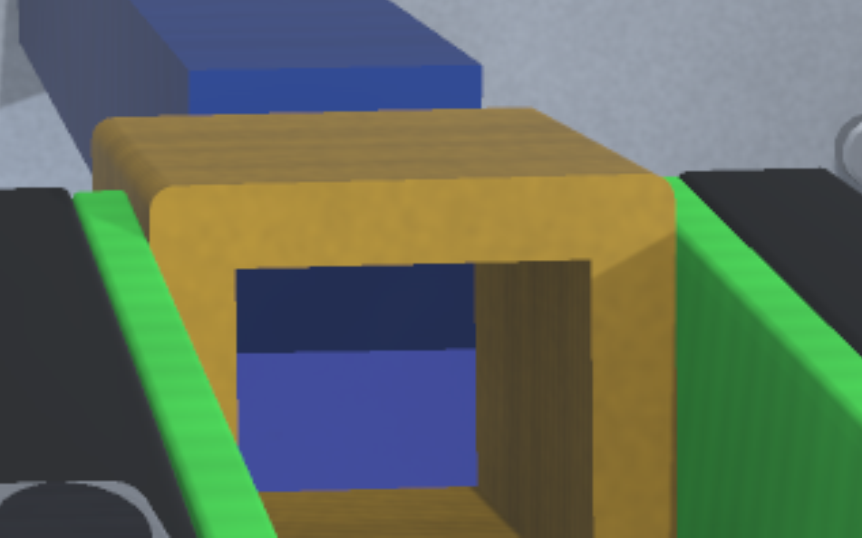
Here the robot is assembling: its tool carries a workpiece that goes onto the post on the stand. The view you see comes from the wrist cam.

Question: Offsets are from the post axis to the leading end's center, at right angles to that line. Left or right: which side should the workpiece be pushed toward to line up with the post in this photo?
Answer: right
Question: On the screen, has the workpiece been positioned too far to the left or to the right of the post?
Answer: It has been positioned too far to the left.
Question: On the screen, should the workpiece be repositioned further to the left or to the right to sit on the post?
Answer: It should be repositioned further to the right.
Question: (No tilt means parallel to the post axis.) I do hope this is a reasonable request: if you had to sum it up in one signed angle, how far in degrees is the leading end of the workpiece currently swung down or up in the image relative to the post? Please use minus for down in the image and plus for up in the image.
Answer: -3°
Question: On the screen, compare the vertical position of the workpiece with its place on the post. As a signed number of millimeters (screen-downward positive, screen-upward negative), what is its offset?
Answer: +4.8 mm
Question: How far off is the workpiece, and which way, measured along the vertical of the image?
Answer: 4.8 mm toward the bottom
